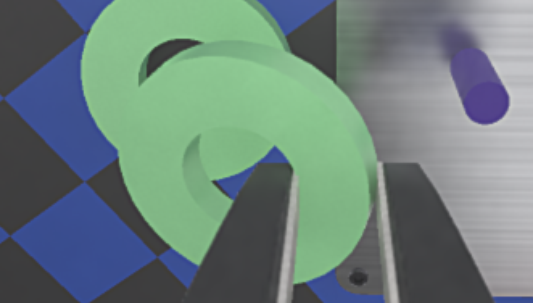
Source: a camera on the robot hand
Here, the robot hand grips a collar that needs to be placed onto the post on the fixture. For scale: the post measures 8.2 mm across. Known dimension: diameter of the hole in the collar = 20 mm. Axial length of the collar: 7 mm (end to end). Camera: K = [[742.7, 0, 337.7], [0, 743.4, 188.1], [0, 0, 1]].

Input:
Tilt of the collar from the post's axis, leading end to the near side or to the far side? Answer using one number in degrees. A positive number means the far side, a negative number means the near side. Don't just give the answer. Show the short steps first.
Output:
Leading end at (254, 160)
10 mm back along its center line: (232, 192)
If it were straight, that would be at (246, 187)
The difference has a component of 5.0 px to the far side
At about 5.73 px/mm, that's 5.0 / 5.73 = 0.9 mm
Its rear end leans asin(0.9 / 10) = 5° that way, so its leading end points to the near side
Answer: -5

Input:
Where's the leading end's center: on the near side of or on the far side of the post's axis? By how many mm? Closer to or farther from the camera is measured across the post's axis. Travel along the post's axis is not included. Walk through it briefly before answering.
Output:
Leading end at (254, 160), post at (486, 103)
Gap along the axis ≈ 12.0 mm
Pushed straight on, it lands at (261, 133)
Its miss has a component of 13.0 px to the far side
Scale that way ≈ 5.17 px/mm
Offset = 13.0 / 5.17 = 2.5 mm
Answer: far side, 2.5 mm

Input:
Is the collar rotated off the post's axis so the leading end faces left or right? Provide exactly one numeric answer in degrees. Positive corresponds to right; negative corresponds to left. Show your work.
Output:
Leading end at (254, 160)
10 mm back along its center line: (232, 192)
If it were straight, that would be at (246, 187)
The difference has a component of 15.9 px left
At about 6.3 px/mm, that's 15.9 / 6.3 = 2.5 mm
Its rear end leans asin(2.5 / 10) = 14° that way, so its leading end points right
Answer: 14

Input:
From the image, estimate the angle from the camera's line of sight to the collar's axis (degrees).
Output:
38°

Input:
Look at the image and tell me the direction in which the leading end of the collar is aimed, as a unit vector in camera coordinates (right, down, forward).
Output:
[0.26, -0.53, 0.81]
